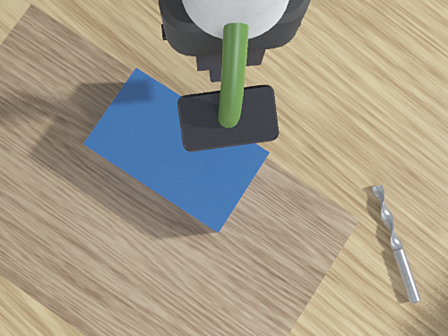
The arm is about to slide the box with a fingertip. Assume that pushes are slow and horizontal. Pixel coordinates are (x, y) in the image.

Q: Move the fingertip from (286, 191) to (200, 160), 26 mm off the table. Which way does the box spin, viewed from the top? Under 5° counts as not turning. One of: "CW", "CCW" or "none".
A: none
